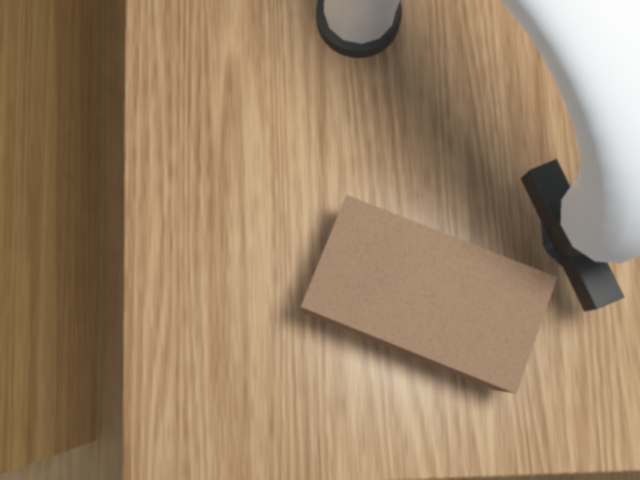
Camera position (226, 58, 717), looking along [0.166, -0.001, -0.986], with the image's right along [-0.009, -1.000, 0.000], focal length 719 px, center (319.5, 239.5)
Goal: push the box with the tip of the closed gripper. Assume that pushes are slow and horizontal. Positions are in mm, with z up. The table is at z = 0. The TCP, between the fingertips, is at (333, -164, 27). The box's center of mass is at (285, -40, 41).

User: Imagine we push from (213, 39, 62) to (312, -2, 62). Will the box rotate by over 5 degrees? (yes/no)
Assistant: yes
